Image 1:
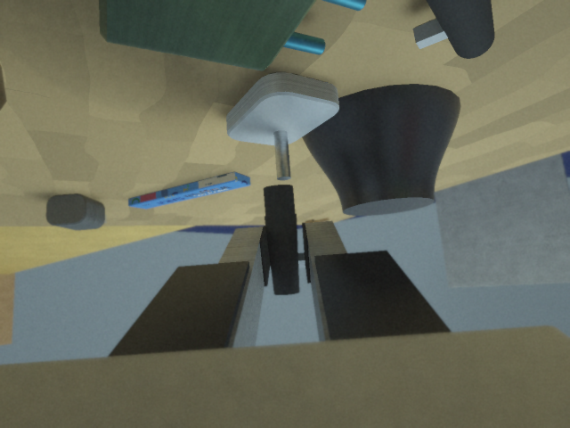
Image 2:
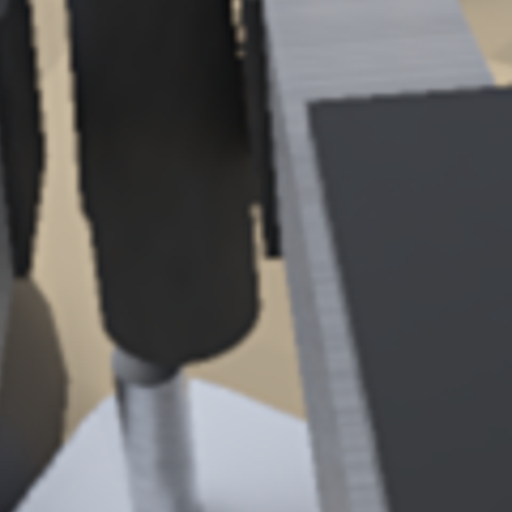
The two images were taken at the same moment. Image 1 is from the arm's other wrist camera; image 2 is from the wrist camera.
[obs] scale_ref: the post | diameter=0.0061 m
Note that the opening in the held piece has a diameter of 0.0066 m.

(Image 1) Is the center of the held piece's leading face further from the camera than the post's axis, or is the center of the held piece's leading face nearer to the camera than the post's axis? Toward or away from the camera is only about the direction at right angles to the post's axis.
further
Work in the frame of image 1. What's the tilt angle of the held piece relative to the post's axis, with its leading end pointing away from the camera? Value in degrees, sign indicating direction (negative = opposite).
-6
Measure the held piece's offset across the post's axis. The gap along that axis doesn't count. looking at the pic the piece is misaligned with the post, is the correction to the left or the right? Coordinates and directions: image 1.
to the right
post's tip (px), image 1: [284, 178]
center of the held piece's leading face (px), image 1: [278, 186]
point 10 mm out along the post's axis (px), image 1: [285, 201]
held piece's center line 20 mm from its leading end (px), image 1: [281, 232]
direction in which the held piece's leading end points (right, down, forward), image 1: [-0.08, -0.99, 0.07]
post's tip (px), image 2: [148, 357]
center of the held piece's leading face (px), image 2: [180, 311]
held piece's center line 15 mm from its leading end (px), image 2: [165, 164]
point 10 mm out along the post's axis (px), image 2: [138, 272]
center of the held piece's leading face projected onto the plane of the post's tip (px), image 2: [183, 336]
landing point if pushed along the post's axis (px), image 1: [277, 180]
